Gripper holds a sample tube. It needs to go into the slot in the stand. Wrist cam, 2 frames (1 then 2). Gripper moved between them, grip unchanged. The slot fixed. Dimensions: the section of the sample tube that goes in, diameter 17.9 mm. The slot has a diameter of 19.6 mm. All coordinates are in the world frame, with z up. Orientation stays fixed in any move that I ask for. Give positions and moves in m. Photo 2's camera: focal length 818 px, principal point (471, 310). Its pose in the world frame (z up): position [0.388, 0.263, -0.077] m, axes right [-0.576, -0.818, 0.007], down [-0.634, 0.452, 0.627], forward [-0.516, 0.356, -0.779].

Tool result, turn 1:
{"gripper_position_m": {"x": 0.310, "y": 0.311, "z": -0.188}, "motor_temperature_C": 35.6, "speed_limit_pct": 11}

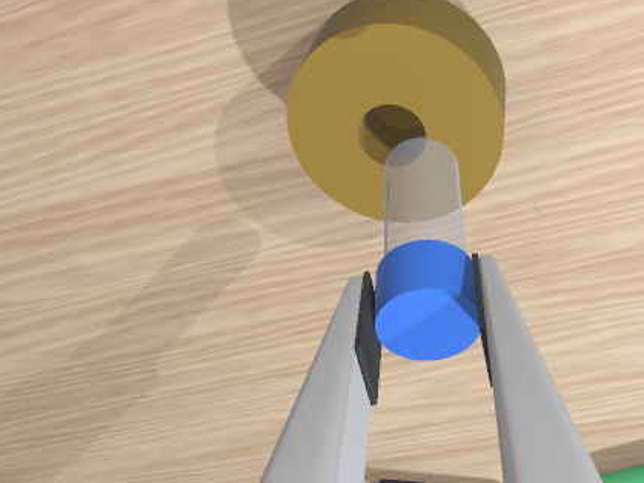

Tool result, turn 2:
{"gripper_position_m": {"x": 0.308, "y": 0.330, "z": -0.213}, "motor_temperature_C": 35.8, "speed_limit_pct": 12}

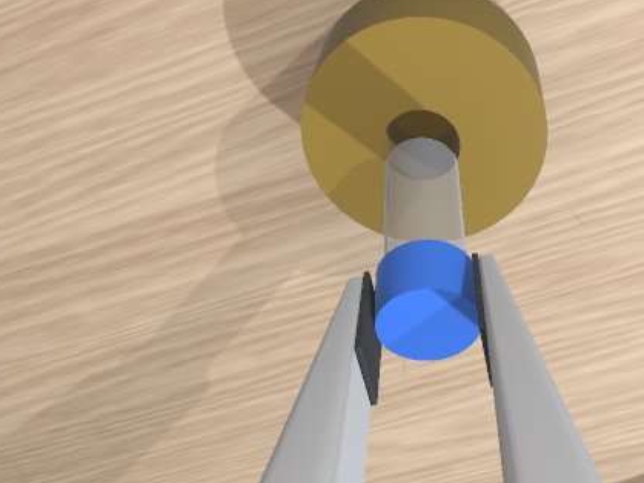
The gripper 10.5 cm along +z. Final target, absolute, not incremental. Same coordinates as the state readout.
{"x": 0.308, "y": 0.330, "z": -0.108}
